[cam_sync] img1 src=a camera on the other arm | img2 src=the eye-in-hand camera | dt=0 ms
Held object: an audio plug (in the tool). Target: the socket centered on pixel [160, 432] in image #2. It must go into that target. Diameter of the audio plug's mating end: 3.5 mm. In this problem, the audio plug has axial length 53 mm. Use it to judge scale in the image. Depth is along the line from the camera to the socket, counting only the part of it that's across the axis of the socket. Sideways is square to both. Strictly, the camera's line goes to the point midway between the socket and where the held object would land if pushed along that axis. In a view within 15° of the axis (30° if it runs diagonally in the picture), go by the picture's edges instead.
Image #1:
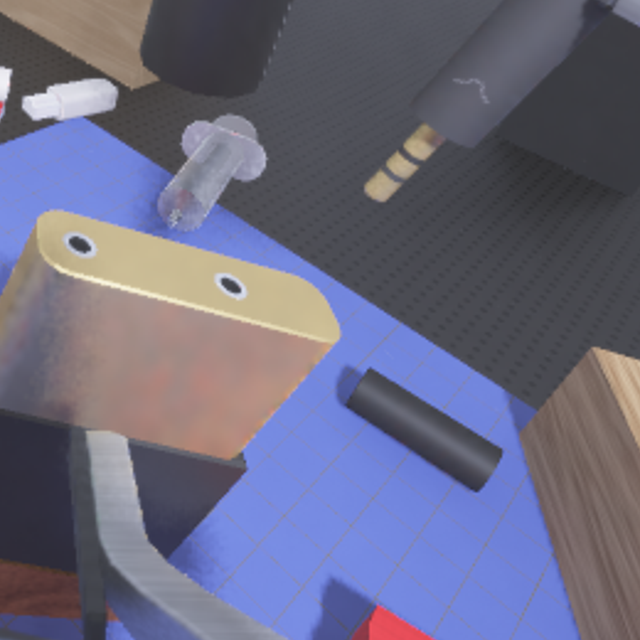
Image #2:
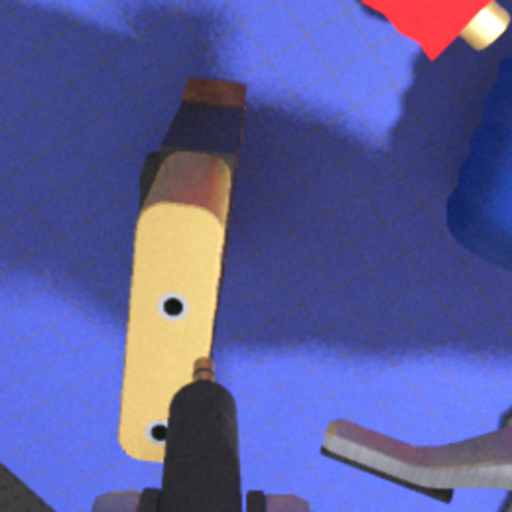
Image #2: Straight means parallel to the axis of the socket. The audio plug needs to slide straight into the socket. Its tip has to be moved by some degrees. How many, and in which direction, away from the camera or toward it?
3.9 degrees, toward the camera.
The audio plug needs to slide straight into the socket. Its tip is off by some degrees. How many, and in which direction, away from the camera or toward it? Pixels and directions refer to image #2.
3.9 degrees, away from the camera.
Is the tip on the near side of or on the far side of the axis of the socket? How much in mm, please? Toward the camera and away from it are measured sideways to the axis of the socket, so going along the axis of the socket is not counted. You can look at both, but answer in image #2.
Near side, 34 mm
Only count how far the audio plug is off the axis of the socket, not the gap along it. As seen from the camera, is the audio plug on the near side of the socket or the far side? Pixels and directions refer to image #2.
near
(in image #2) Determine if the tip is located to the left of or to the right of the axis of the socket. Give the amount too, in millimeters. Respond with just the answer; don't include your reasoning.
Right, 5 mm
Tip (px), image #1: [372, 195]
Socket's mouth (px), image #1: [79, 244]
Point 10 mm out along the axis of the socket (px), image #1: [103, 199]
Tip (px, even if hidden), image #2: [203, 365]
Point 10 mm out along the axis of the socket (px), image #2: [153, 463]
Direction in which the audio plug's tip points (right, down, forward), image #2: [-0.04, -0.24, 0.97]
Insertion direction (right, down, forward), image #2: [0.03, -0.29, 0.96]
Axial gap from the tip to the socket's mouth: 29 mm
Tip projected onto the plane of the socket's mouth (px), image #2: [215, 287]
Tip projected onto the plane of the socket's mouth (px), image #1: [270, 326]
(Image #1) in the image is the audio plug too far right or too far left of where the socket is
too far right
